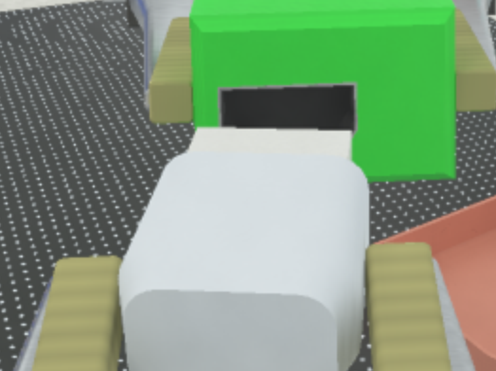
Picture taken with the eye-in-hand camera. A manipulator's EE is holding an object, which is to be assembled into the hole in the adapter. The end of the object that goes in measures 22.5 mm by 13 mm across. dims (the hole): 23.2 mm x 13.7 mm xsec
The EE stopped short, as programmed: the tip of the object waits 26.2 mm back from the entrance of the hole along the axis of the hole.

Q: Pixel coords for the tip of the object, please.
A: (275, 167)
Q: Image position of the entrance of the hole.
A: (288, 124)
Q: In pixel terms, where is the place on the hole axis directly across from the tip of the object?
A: (289, 198)
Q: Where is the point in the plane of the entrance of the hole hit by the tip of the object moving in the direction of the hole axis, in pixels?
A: (276, 98)
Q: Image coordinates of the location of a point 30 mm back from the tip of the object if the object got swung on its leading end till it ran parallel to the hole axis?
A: (274, 284)
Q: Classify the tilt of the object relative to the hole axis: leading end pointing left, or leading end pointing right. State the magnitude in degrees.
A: right, 8°
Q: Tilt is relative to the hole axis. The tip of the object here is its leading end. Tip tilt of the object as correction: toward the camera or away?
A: As correction, the tip should be tilted 5° away from the camera.
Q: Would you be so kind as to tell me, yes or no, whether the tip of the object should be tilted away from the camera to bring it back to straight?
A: Yes
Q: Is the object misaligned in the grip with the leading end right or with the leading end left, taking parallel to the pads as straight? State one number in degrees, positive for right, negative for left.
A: 8
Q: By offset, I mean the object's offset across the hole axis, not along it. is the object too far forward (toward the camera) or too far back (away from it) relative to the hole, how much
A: too far forward, 5 mm
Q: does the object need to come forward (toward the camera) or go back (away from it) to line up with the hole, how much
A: back, 5 mm
